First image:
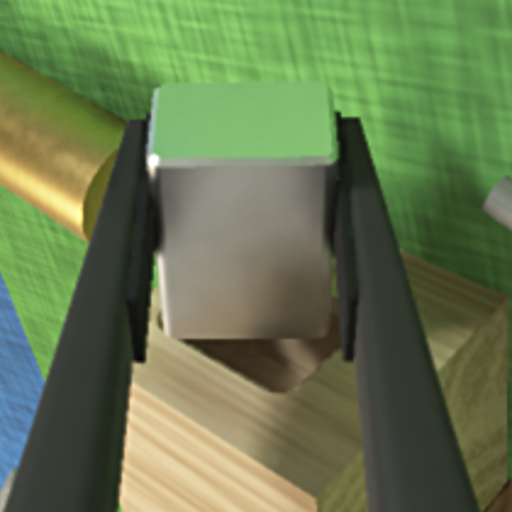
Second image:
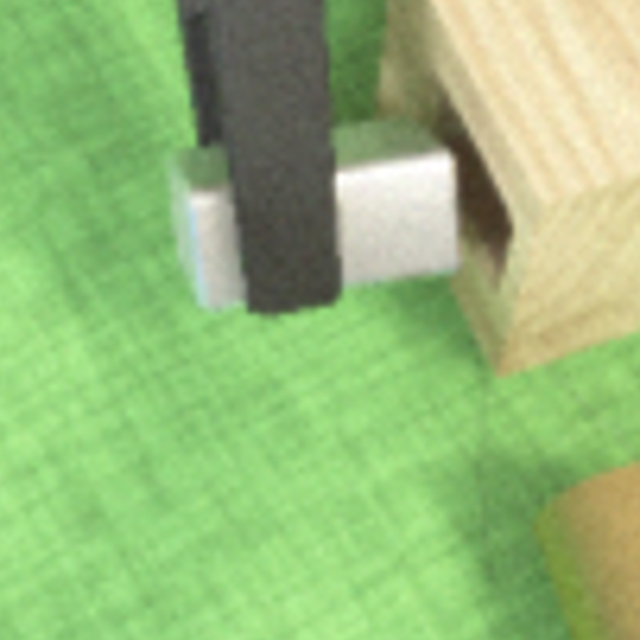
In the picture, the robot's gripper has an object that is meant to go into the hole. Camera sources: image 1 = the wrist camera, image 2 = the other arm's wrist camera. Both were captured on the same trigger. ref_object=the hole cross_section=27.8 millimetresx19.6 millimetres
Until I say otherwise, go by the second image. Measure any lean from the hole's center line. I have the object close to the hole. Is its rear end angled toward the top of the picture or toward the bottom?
Top
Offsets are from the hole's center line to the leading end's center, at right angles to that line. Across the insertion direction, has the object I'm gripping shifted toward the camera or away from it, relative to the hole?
It has shifted toward the camera.
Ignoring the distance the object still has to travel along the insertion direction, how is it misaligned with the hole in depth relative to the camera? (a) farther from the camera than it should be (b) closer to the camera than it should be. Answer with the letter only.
b
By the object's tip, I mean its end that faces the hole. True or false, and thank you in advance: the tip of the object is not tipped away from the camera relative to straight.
True
